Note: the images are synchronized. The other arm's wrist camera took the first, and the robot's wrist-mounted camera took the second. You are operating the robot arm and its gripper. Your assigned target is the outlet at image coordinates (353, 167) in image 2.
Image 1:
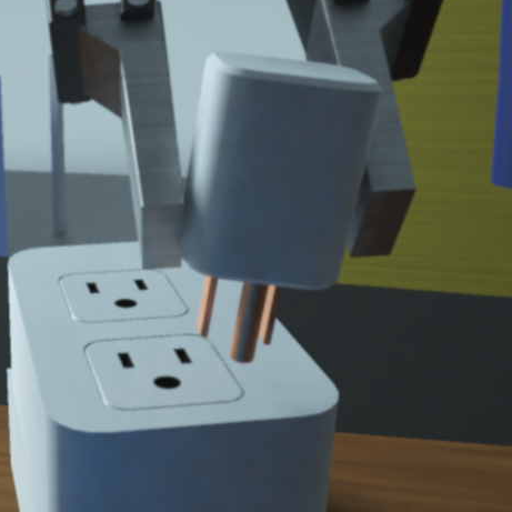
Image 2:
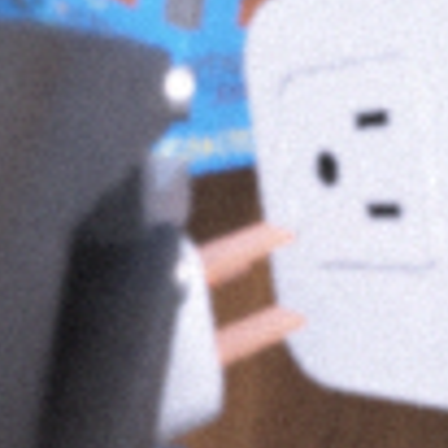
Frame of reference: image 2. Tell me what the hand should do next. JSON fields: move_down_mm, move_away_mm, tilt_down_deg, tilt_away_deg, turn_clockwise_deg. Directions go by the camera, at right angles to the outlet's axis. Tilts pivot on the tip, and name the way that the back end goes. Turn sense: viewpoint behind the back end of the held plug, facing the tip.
{"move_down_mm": -11.1, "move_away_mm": -12.4, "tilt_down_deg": -7, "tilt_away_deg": -1, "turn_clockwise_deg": -10}
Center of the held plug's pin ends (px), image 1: x=236, y=346
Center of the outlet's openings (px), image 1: x=160, y=369
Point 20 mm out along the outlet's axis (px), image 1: x=162, y=282
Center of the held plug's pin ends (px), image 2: x=265, y=266
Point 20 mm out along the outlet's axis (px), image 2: x=236, y=189
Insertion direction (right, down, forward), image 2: [0.79, -0.14, 0.60]
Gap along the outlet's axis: 9.7 mm
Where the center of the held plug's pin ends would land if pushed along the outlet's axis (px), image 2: x=317, y=253
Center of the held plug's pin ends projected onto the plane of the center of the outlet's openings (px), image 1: x=233, y=389

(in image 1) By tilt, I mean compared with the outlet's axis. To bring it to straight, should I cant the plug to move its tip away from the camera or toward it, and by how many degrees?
Tip away from the camera, 2°

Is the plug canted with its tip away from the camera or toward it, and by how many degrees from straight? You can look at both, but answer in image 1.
Tip toward the camera, 2°

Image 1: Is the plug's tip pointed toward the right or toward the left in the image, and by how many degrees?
Toward the left, 7°

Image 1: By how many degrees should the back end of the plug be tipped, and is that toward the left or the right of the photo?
7°, toward the left.
